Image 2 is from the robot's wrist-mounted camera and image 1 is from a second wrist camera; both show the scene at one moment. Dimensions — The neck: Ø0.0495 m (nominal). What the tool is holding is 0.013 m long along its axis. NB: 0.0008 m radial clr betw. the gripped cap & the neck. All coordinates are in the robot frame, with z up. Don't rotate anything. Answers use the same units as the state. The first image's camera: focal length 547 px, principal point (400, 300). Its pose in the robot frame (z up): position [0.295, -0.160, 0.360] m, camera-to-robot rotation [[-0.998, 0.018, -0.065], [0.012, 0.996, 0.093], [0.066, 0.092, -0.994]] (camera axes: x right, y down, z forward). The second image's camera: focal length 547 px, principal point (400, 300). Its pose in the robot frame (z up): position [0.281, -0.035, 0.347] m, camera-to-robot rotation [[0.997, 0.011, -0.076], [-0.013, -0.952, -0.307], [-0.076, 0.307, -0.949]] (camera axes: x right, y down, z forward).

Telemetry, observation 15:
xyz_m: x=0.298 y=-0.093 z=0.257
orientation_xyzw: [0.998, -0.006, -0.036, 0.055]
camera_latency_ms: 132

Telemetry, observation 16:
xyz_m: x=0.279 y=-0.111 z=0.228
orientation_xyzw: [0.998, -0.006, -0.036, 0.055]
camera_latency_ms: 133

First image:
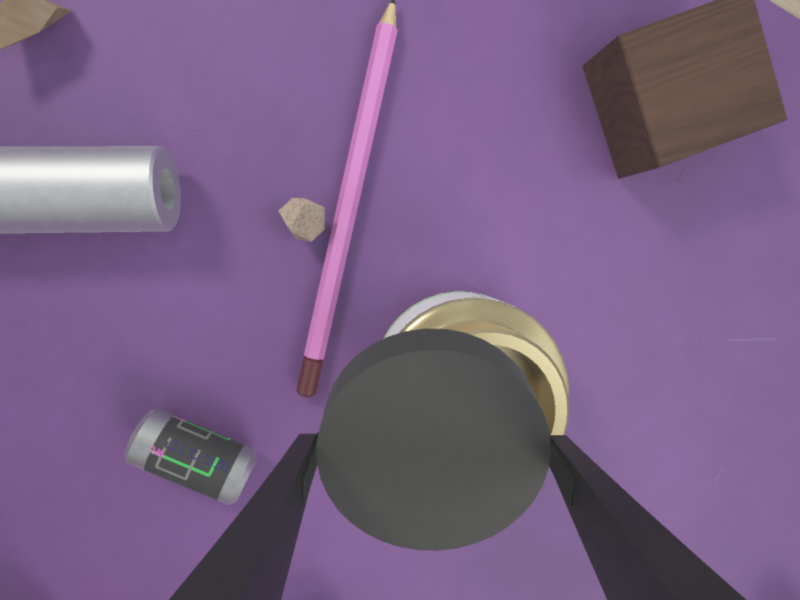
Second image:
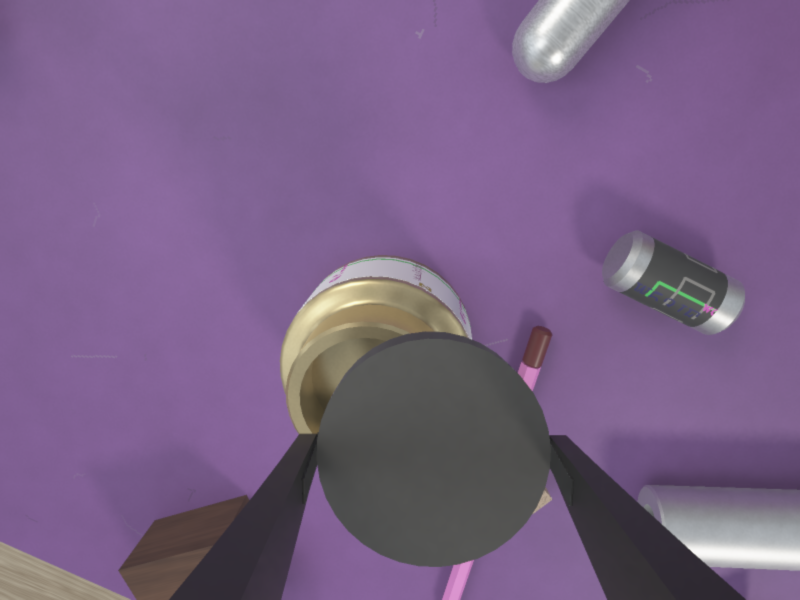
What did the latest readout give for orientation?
[0.998, -0.006, -0.036, 0.055]
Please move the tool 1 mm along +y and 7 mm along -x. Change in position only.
x=-0.007 y=0.001 z=0.000
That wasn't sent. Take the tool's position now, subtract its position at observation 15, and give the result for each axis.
x=-0.019 y=-0.018 z=-0.029
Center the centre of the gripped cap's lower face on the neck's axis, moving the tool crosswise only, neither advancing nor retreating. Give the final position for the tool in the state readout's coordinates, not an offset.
x=0.261 y=-0.110 z=0.228
